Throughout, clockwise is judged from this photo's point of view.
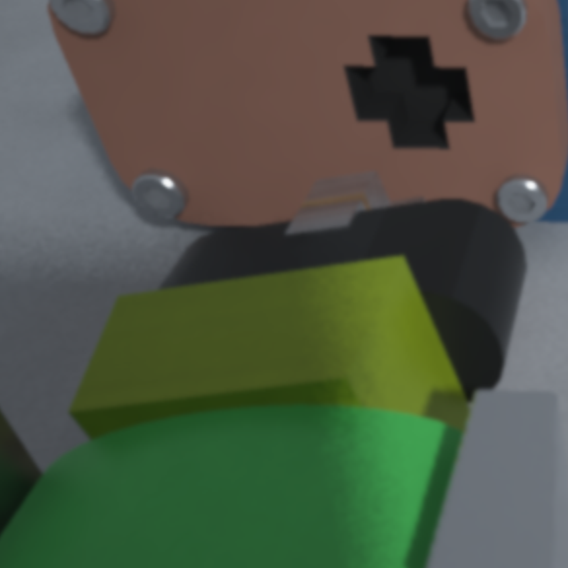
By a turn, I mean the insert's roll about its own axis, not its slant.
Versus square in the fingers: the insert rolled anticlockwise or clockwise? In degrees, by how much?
10 degrees anticlockwise
